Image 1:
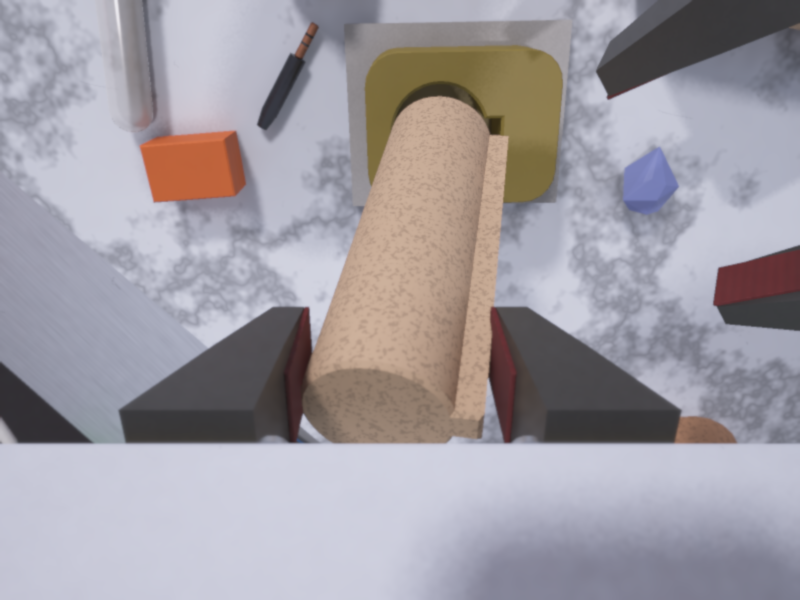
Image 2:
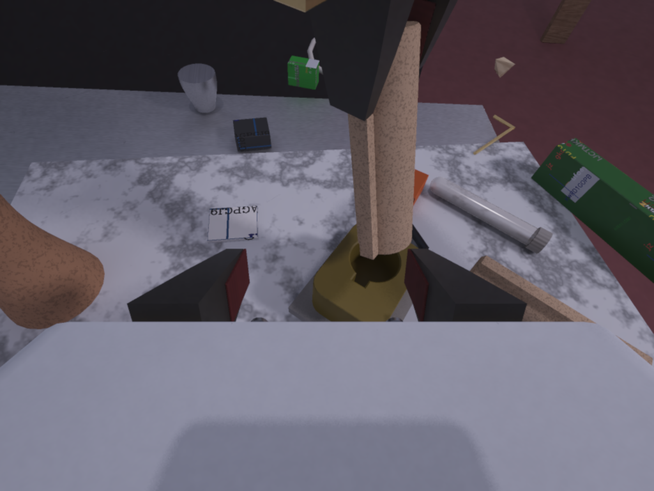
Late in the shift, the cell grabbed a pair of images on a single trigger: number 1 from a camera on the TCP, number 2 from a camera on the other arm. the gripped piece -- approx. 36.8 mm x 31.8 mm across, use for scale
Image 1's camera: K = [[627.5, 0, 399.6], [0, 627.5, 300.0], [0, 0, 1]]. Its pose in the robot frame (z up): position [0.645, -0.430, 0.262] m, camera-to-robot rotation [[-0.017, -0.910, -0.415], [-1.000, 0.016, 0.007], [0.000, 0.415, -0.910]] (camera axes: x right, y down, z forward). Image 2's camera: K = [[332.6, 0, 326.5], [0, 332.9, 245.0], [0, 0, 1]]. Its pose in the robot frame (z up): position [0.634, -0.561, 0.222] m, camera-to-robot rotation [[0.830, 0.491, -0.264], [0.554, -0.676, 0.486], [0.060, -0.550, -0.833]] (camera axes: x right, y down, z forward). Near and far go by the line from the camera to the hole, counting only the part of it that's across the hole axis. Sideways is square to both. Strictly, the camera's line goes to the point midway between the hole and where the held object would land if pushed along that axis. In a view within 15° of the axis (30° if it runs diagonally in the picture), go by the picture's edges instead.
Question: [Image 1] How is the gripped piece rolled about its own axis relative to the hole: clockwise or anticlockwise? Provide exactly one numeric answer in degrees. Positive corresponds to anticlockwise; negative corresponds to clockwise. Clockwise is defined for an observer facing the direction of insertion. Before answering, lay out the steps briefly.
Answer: Across its leading end, its midline runs from (386, 139) to (495, 145)
Matched to the hole, that would run from (386, 140) to (495, 144)
So it's rolled about 1° clockwise
Final answer: -1

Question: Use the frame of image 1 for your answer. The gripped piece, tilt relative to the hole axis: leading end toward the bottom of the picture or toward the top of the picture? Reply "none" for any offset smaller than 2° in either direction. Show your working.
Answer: Leading end at (440, 142)
50 mm back along its center line: (417, 239)
If it were straight, that would be at (452, 180)
The difference has a component of 62.9 px toward the bottom of the picture
At about 3.83 px/mm, that's 62.9 / 3.83 = 16.4 mm
Its tail end leans asin(16.4 / 50) = 19° that way, so its leading end points toward the top of the picture
Final answer: Up

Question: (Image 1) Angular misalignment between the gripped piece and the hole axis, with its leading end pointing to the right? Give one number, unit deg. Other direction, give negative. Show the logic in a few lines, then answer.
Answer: Leading end at (440, 142)
50 mm back along its center line: (417, 239)
If it were straight, that would be at (452, 180)
The difference has a component of 32.6 px to the left
At about 3.95 px/mm, that's 32.6 / 3.95 = 8.3 mm
Its tail end leans asin(8.3 / 50) = 10° that way, so its leading end points to the right
Final answer: 10
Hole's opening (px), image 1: (439, 133)
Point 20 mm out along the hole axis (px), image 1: (443, 144)
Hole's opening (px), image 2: (375, 259)
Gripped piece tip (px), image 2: (384, 238)
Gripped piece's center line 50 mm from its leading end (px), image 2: (382, 160)
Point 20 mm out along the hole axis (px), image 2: (381, 241)
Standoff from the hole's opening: 23.0 mm
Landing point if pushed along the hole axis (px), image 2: (377, 258)
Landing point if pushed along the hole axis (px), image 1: (436, 130)
